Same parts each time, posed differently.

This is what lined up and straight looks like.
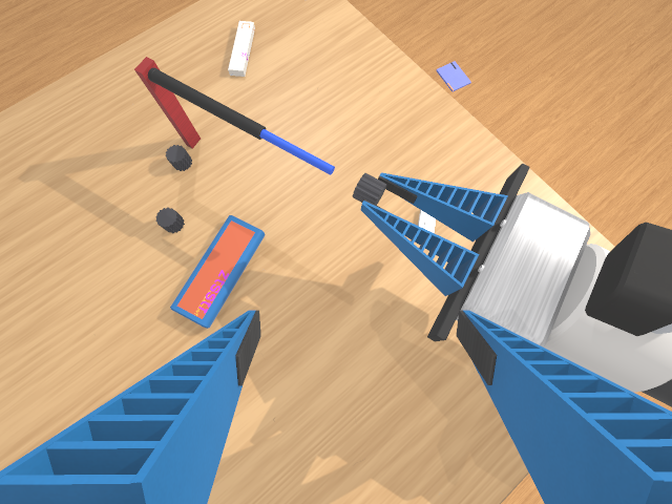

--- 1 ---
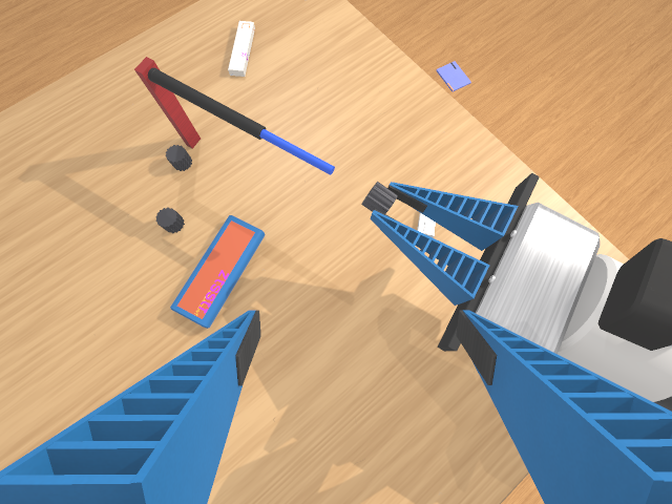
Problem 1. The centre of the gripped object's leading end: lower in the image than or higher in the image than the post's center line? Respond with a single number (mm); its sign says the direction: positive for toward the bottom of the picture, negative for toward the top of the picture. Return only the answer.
1
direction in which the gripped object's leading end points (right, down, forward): [-0.82, -0.56, -0.07]

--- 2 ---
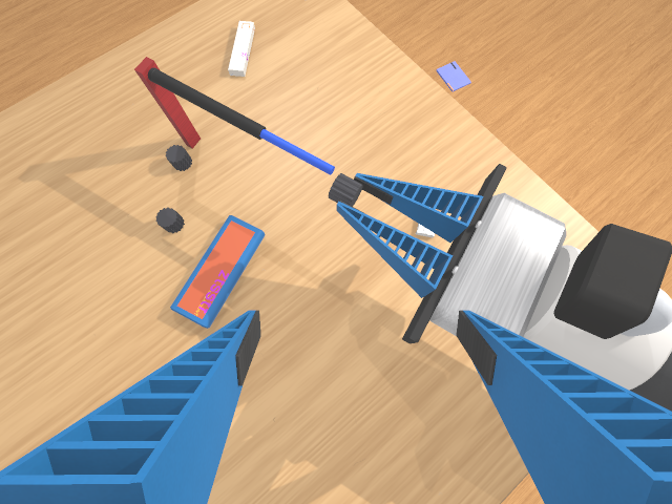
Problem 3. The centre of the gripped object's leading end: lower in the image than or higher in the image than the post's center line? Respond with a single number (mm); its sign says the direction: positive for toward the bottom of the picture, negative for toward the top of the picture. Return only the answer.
8
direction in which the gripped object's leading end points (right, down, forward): [-0.86, -0.49, 0.13]

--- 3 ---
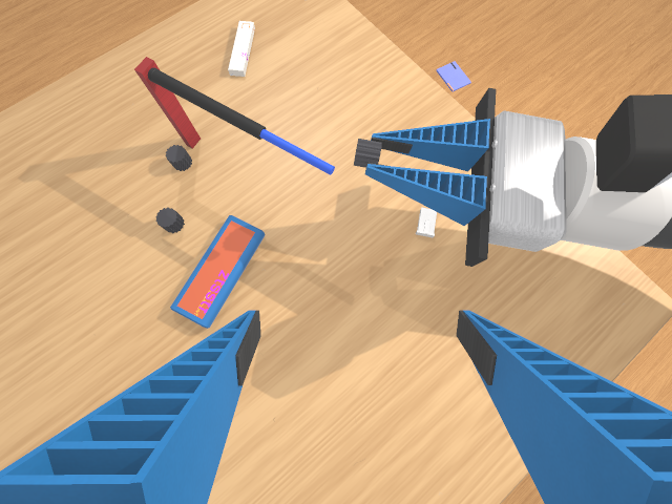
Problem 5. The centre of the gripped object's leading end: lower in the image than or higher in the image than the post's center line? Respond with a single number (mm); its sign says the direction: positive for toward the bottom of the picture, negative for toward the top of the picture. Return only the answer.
-19
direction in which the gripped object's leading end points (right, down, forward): [-0.98, -0.17, -0.01]

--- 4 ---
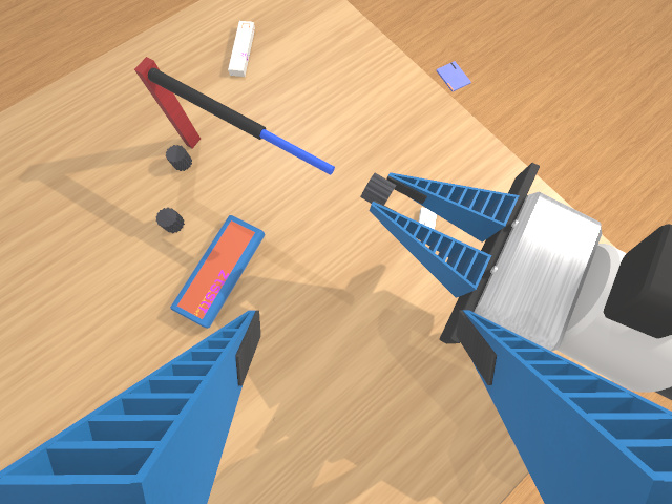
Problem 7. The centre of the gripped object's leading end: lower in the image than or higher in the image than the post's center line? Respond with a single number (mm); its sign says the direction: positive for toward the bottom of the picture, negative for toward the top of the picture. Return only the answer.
-3
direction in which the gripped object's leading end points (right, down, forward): [-0.86, -0.52, 0.05]

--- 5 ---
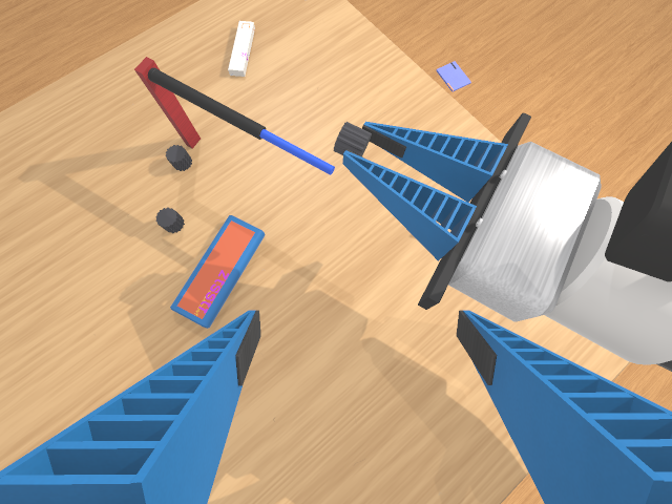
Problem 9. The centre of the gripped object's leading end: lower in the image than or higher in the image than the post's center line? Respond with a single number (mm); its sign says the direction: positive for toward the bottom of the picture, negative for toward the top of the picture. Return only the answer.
-21
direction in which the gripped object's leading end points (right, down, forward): [-0.90, -0.44, 0.03]

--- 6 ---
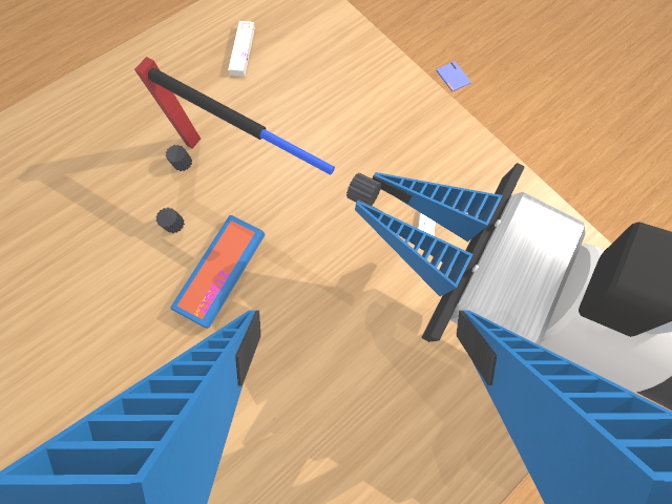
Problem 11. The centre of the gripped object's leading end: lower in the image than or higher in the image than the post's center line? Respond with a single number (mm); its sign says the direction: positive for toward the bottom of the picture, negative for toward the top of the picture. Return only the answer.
2
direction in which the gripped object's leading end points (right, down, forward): [-0.85, -0.46, 0.25]

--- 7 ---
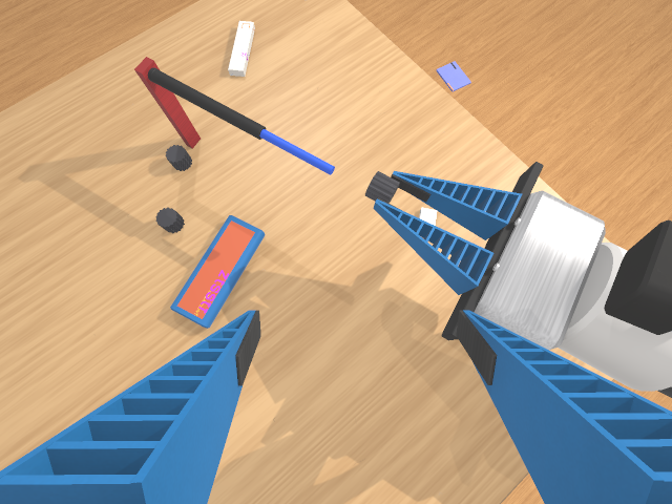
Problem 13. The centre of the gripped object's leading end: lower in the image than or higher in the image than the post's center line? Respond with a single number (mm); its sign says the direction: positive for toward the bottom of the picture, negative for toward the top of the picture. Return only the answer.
-5
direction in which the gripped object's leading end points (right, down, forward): [-0.86, -0.49, 0.13]
